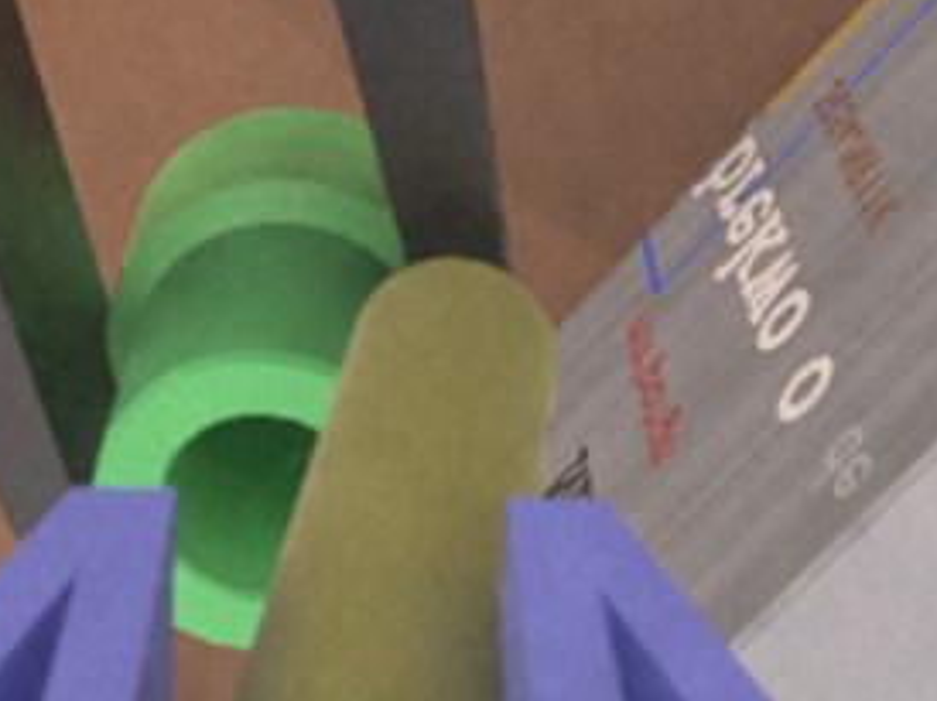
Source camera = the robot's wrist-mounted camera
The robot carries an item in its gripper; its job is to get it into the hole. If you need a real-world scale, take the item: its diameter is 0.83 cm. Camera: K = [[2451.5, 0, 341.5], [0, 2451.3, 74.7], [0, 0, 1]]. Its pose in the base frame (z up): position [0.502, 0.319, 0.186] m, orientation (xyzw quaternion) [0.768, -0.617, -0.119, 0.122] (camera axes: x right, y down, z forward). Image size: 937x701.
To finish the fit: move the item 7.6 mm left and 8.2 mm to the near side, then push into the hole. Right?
Not yet. That move goes the wrong way. Swing the item's rear end 6° right, pivoting on its tip. Move the item 7.6 mm left and 8.2 mm to the far side. Then slide it straight in.
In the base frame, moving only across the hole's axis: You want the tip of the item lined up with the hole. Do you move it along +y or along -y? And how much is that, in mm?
+y, 6.3 mm
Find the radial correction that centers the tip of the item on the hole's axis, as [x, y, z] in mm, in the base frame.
[-9.3, 6.3, 0.1]
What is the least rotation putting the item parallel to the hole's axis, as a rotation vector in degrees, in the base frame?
[6, 0, 0]
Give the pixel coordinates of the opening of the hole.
[260, 507]
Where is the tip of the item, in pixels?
[457, 345]
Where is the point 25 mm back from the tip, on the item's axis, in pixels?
[382, 672]
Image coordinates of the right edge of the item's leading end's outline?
[538, 355]
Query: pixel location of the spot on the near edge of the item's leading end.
[463, 270]
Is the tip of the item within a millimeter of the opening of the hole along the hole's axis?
Yes
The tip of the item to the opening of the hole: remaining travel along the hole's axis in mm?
0.5 mm
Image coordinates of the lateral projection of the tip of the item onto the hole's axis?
[259, 512]
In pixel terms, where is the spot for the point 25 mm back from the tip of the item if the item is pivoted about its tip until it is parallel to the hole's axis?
[463, 685]
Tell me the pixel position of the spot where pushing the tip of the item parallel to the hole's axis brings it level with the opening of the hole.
[457, 340]
